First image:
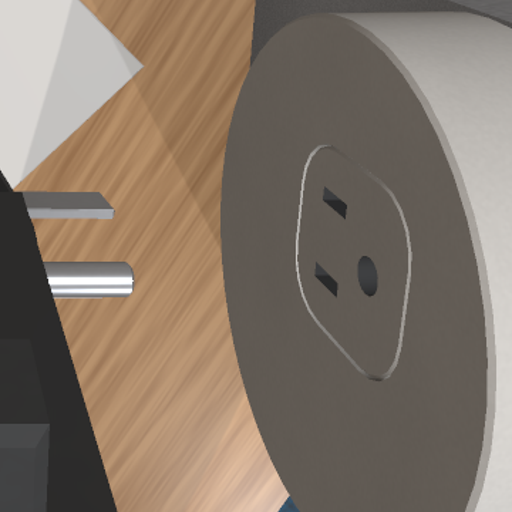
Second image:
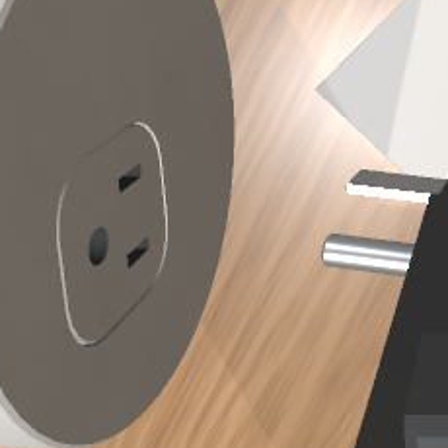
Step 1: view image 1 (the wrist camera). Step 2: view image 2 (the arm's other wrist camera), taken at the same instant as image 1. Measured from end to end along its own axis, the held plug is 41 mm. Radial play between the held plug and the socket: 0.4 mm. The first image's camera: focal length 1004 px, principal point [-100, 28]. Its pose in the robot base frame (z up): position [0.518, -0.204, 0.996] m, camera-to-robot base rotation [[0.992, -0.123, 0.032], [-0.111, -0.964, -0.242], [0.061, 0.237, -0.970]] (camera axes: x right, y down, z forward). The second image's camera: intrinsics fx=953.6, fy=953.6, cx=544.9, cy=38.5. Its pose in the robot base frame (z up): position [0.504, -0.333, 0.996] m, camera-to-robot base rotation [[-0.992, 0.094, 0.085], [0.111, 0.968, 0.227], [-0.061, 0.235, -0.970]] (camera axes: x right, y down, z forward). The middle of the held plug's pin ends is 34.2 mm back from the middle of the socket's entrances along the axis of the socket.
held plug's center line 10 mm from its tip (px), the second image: [403, 240]

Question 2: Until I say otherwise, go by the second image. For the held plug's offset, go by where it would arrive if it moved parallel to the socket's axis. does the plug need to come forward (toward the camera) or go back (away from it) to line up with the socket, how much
forward, 0.9 mm

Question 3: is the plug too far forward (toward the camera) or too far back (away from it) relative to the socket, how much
too far back, 0.9 mm
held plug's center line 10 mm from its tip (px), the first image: [48, 260]
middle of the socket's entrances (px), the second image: [118, 229]
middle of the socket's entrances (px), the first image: [346, 256]

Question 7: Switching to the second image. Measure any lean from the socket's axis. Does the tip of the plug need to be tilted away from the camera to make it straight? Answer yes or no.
no

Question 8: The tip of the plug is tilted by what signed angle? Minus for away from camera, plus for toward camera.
-2°
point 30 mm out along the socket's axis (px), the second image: [311, 234]

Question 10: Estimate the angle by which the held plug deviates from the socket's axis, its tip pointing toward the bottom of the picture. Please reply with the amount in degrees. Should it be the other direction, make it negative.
-6

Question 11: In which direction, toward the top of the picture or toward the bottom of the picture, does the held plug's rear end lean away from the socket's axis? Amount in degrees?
down, 6 deg
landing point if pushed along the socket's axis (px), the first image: [343, 253]
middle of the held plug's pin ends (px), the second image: [340, 232]
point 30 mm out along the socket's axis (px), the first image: [145, 262]
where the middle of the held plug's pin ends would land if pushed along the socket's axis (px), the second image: [121, 226]
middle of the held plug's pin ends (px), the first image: [115, 260]
